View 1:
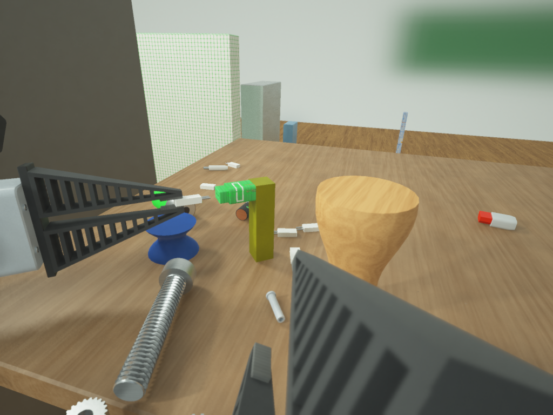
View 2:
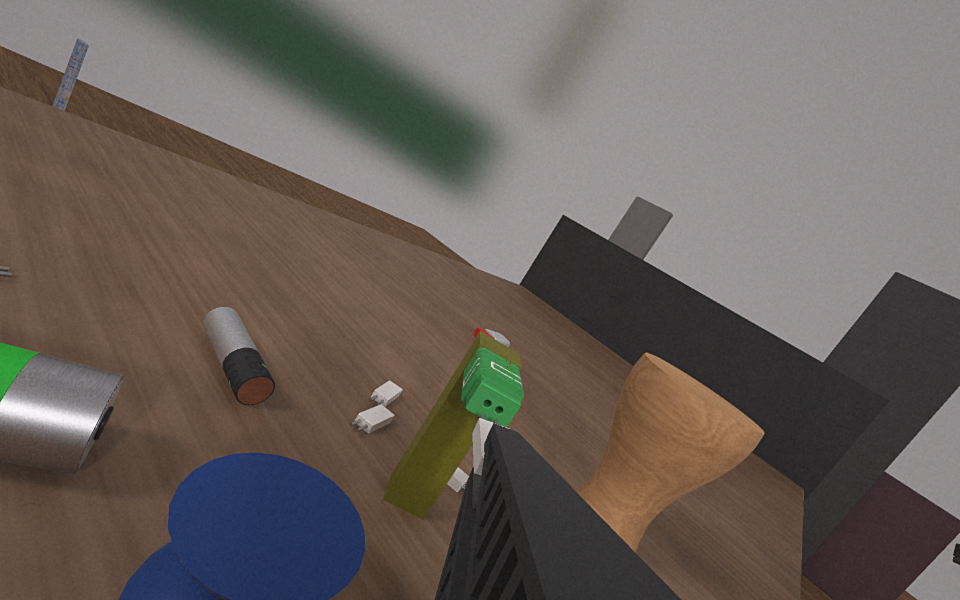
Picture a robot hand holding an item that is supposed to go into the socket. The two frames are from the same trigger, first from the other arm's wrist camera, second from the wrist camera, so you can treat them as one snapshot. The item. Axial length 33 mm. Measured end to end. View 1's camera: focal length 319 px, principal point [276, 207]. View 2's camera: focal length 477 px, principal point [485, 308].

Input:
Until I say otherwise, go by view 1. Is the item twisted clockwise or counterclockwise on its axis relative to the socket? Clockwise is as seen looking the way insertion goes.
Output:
Counterclockwise
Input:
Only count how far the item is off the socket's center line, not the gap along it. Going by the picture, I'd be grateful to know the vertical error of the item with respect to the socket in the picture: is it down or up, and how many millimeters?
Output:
Down, 1.0 mm
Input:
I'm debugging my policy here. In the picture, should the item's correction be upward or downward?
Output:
Upward
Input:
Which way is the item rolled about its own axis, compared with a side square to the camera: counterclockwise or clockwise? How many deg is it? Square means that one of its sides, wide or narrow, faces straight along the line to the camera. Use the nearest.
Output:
Unclear from this view: somewhere between 58° clockwise and 6° counterclockwise. A closer look or another angle would help.
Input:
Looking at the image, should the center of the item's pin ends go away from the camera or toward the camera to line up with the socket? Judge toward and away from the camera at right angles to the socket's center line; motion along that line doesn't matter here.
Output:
Toward
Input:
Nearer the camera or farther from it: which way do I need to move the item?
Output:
Nearer the camera.
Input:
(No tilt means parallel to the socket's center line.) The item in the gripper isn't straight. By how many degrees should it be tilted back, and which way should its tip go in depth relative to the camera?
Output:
2°, tip toward the camera
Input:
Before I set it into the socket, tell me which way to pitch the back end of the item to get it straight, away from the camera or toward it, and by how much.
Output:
Away from the camera by 2°
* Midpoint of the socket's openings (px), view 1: [217, 195]
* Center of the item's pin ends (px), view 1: [209, 197]
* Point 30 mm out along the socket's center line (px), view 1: [186, 199]
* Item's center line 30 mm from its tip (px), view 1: [177, 201]
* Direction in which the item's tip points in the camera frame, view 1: [0.89, -0.15, 0.42]
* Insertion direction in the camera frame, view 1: [0.91, -0.15, 0.38]
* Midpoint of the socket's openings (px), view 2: [493, 407]
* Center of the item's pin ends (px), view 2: [489, 418]
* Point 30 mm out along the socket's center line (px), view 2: [495, 449]
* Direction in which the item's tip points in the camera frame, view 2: [-0.05, -0.23, 0.97]
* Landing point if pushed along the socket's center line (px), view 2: [489, 409]
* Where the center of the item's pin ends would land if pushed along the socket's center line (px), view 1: [217, 196]
